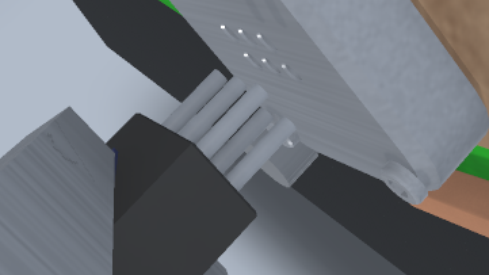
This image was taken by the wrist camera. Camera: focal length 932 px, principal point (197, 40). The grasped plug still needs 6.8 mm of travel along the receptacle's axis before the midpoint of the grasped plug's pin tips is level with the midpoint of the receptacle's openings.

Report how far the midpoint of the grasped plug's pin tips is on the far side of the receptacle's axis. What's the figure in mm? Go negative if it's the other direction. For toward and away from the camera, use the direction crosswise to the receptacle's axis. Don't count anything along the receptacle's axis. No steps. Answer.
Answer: -10.1

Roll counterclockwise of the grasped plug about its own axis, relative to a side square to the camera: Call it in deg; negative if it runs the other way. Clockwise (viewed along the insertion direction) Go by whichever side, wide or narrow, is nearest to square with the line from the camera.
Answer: -26.6

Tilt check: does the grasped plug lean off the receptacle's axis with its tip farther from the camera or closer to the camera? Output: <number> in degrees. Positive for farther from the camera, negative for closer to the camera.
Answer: 0.0
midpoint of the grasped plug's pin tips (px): (253, 98)
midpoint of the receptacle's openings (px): (260, 52)
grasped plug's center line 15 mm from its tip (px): (160, 196)
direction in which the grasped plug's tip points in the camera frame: [0.69, -0.70, 0.21]
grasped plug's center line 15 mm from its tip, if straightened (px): (160, 196)
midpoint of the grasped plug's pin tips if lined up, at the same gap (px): (222, 91)
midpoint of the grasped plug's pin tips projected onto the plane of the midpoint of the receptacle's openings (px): (294, 55)
